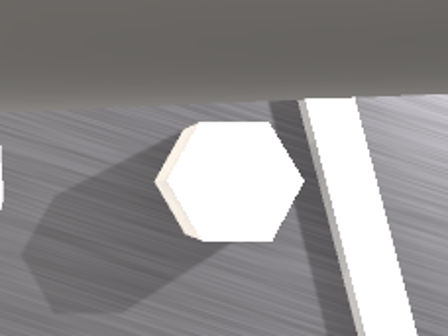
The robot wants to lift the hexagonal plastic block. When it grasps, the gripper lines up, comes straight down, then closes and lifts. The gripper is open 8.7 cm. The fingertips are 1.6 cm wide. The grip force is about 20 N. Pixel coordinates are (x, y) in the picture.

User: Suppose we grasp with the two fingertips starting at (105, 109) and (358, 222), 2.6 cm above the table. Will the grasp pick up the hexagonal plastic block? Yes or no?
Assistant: Yes
